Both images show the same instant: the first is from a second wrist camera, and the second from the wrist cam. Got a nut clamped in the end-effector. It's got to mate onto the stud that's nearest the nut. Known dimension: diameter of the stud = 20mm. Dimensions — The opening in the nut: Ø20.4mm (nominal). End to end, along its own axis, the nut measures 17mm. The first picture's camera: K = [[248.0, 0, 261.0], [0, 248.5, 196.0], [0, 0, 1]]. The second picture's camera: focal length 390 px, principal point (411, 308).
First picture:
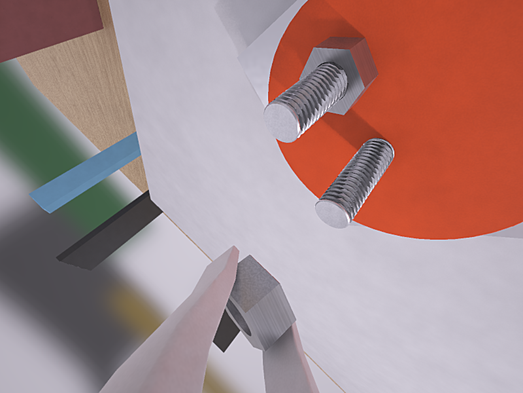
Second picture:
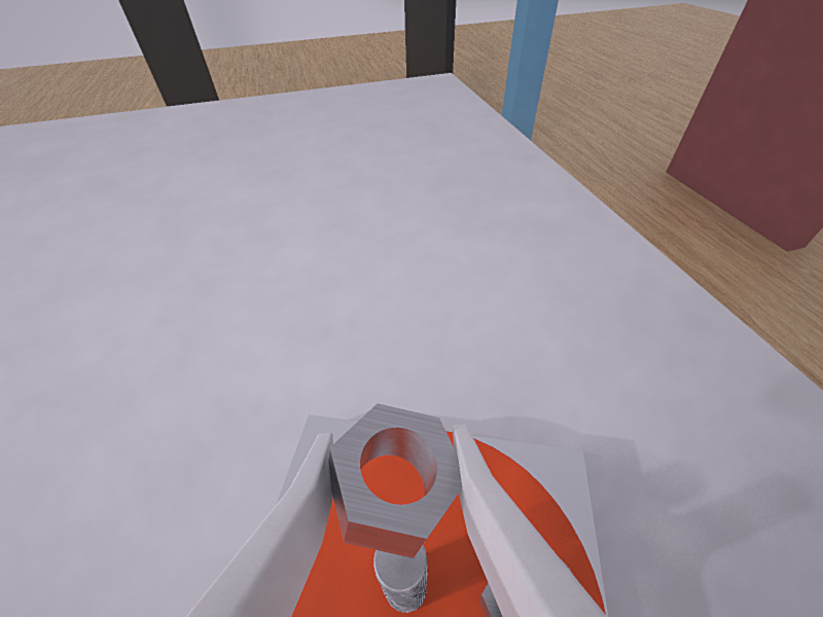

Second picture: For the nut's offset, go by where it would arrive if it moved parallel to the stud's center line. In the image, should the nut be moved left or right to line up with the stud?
Right

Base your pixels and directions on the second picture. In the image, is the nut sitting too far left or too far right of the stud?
Left

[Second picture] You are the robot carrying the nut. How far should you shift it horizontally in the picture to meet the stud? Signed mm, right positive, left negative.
+1.0 mm

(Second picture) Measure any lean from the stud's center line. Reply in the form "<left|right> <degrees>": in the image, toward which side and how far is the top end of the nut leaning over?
right 12

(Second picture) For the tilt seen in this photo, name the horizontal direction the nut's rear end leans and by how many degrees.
Right, 12°

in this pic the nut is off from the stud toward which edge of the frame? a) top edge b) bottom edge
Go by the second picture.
a

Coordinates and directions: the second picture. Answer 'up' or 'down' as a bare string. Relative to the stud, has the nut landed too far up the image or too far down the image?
up

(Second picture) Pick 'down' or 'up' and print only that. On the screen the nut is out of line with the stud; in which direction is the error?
up

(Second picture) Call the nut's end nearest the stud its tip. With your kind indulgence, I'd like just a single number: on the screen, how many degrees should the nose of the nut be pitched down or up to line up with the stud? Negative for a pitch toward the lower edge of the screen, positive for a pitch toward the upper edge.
+3°

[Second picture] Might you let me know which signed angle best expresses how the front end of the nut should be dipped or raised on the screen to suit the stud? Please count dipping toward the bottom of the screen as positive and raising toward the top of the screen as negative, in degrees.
-3°

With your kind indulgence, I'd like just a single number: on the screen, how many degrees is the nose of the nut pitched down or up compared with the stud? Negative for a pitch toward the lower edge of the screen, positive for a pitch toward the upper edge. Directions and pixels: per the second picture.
-3°
